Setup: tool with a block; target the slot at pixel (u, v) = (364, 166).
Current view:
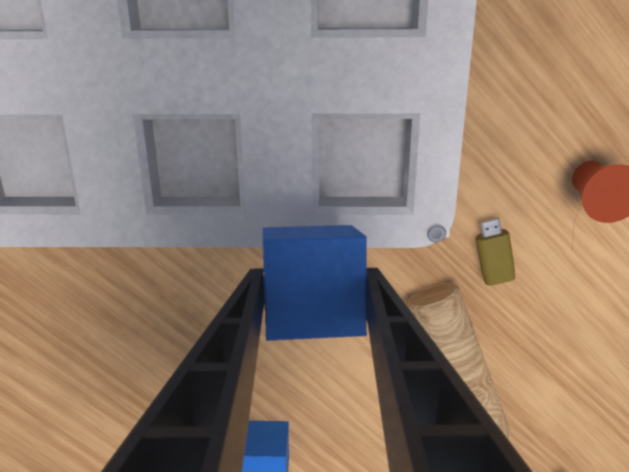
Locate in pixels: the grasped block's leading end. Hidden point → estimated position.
[307, 269]
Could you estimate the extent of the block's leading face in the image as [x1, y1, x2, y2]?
[264, 226, 350, 312]
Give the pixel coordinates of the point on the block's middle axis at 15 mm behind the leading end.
[312, 280]
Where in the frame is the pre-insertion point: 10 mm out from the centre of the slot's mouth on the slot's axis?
[366, 175]
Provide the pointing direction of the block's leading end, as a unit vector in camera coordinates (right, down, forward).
[-0.09, -0.14, 0.99]
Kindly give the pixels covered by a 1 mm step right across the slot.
3.3
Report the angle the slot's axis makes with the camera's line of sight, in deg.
17.0
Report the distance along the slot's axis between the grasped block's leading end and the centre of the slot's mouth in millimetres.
19.6 mm
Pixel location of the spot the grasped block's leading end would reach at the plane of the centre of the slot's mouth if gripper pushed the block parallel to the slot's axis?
[309, 242]
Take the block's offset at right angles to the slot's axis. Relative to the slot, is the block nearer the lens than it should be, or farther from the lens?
Farther
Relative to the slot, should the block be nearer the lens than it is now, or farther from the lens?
Nearer
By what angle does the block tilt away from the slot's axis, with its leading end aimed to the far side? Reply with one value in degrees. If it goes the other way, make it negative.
15.1
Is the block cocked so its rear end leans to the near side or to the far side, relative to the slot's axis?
Near side
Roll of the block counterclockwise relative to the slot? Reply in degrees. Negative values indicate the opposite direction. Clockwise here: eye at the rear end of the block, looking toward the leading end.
0.0
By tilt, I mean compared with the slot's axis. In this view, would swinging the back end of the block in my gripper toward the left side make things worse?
No
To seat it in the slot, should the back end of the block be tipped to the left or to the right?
left
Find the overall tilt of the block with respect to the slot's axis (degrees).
16.8
